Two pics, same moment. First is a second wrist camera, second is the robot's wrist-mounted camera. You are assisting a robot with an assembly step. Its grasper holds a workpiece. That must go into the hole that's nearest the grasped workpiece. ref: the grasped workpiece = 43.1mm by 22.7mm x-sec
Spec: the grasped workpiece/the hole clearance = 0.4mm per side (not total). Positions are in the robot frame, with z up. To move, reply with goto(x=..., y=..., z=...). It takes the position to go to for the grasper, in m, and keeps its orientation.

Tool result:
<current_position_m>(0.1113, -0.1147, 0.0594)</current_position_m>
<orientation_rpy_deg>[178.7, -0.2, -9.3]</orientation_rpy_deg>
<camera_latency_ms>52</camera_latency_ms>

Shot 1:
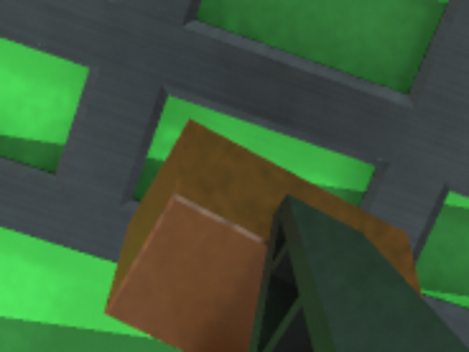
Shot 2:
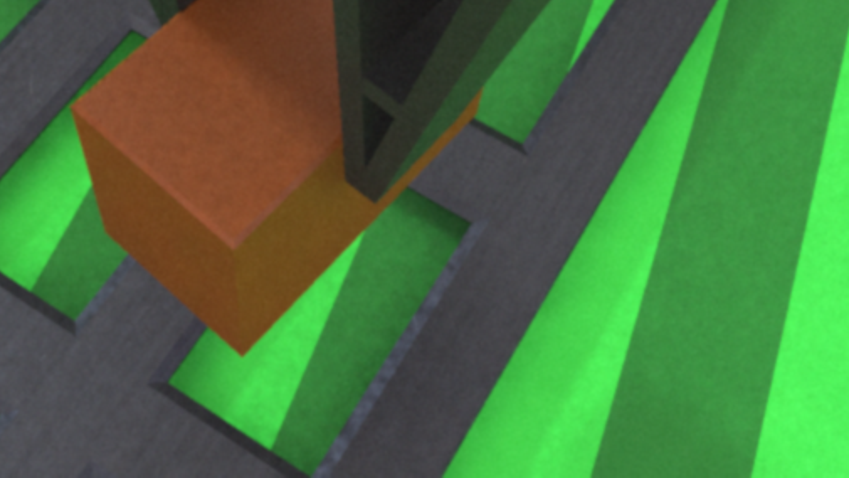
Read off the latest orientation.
[178.7, -0.2, -9.3]

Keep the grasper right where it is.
goto(x=0.1113, y=-0.1147, z=0.0594)
